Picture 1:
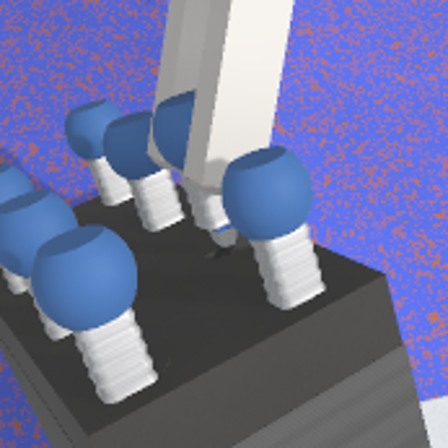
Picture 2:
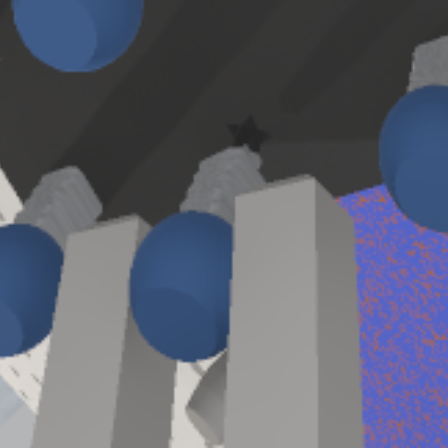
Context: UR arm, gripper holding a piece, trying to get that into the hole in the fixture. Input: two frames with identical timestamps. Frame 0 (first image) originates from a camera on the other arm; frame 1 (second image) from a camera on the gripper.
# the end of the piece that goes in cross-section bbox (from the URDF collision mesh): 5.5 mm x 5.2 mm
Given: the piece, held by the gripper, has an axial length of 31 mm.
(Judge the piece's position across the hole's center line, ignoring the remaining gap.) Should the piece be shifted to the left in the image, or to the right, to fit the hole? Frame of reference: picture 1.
It should be shifted to the left.
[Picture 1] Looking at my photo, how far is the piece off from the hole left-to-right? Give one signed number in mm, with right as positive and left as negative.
+2.1 mm
